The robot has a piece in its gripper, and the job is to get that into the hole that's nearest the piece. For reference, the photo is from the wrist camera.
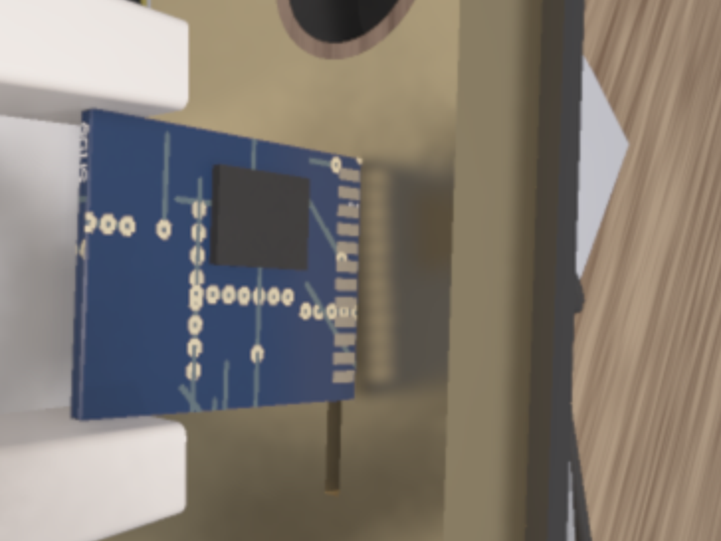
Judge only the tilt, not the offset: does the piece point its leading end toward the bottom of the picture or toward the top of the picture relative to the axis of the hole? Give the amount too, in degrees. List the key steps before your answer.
Leading end at (352, 278)
30 mm back along its center line: (148, 267)
If it were straight, that would be at (147, 279)
The difference has a component of 12.1 px toward the top of the picture
At about 11.03 px/mm, that's 12.1 / 11.03 = 1.1 mm
Its tail end leans asin(1.1 / 30) = 2° that way, so its leading end points toward the bottom of the picture
=> Down, 2°
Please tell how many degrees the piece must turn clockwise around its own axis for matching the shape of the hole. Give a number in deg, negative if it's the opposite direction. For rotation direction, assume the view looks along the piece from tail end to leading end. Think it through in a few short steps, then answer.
Across its leading end, its midline runs from (349, 398) to (356, 159)
Matched to the hole, that would run from (346, 398) to (359, 159)
So it's rolled about 2° anticlockwise
=> 2
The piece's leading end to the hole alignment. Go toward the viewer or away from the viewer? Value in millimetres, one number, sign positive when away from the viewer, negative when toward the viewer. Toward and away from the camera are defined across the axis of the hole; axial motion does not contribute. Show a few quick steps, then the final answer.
Leading end at (352, 278), hole at (335, 377)
Gap along the axis ≈ 0.6 mm
Pushed straight in, it lands at (356, 278)
Its miss has a component of 29.2 px toward the viewer
Scale that way ≈ 7.28 px/mm
Offset = 29.2 / 7.28 = 4.0 mm
=> 4.0
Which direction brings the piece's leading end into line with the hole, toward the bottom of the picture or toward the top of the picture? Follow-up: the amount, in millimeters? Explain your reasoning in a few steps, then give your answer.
Leading end at (352, 278), hole at (335, 377)
Gap along the axis ≈ 0.6 mm
Pushed straight in, it lands at (356, 278)
Its miss has a component of 97.3 px toward the top of the picture
Scale that way ≈ 8.91 px/mm
Offset = 97.3 / 8.91 = 10.9 mm
=> Down, 10.9 mm
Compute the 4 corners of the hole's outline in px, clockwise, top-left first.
(331, 258), (345, 259), (339, 497), (324, 492)
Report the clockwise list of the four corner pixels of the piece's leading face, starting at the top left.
(350, 160), (362, 159), (355, 399), (343, 397)
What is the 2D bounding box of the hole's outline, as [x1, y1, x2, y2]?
[324, 258, 345, 497]
